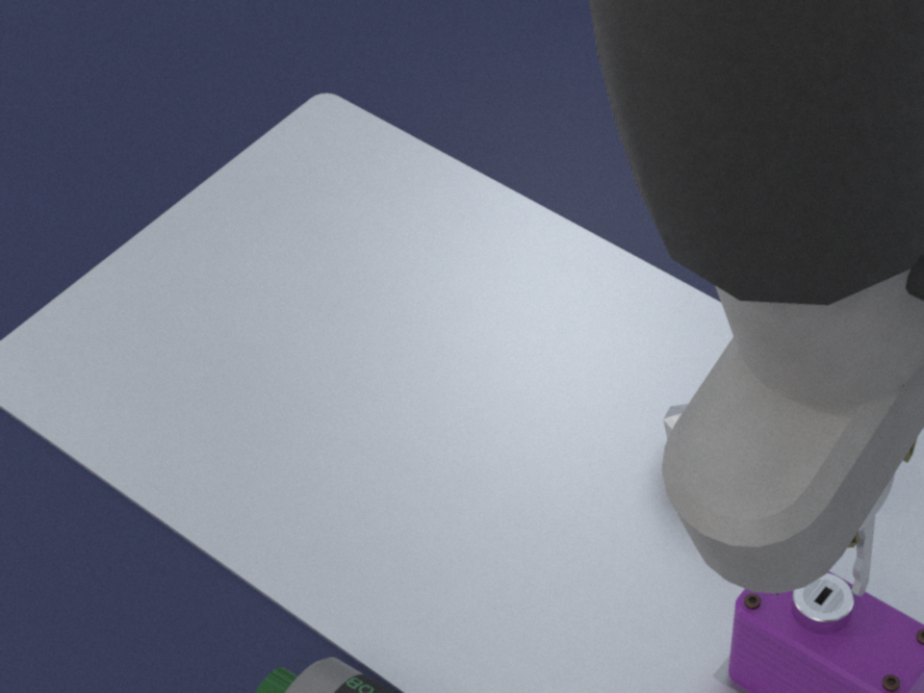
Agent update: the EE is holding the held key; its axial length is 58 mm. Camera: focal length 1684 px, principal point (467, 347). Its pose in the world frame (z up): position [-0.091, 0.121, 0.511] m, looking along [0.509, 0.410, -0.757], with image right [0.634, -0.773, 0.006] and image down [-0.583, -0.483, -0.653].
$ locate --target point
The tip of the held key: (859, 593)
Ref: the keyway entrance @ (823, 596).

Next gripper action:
Swing the held key's back end 4° right and 9° to the near side, pivoting on its tip. Shift the held key 11 mm left and 4 mm to the far side. Then guide it straight in.

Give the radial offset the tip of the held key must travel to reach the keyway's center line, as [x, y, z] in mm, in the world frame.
[-0.2, 11.4, -0.9]

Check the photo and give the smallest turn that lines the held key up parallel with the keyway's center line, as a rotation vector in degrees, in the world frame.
[7, -7, 1]

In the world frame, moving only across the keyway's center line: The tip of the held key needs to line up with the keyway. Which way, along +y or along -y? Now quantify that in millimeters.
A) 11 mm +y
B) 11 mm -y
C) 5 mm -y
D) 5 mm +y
A

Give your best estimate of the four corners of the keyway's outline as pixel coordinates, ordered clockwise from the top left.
(825, 586), (833, 590), (821, 606), (813, 601)

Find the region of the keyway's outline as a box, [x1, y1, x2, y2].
[813, 586, 833, 606]

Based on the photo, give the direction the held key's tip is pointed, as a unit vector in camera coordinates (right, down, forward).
[0.07, 0.80, 0.60]

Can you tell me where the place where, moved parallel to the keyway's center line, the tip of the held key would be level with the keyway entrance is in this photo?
(855, 613)

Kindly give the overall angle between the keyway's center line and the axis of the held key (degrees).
10
